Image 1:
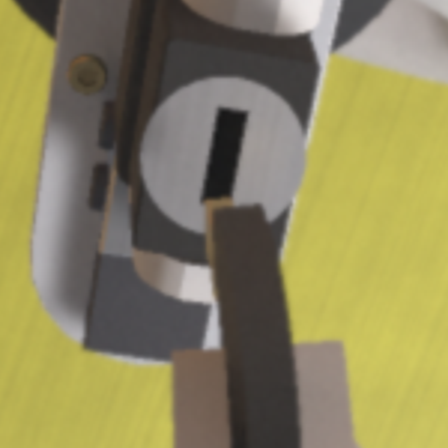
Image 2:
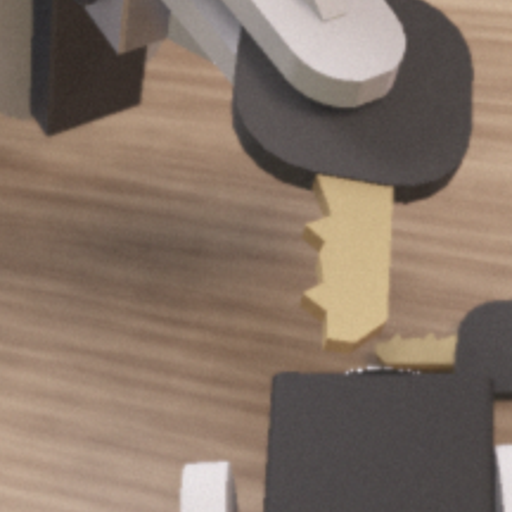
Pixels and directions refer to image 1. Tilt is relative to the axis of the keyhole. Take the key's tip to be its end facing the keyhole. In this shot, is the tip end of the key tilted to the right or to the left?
It's tilted to the left.
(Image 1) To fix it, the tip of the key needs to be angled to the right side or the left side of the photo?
It needs to be angled to the right side.
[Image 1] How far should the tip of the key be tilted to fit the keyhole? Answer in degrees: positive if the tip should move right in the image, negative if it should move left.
+2°
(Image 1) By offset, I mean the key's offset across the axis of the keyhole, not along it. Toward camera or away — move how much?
4 mm toward the camera.
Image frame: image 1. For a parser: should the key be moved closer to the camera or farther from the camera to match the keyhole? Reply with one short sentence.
It should be moved closer to the camera.
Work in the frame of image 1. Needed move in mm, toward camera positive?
4 mm
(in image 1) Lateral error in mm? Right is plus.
-1 mm
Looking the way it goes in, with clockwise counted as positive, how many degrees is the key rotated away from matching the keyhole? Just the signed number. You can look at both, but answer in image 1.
-14
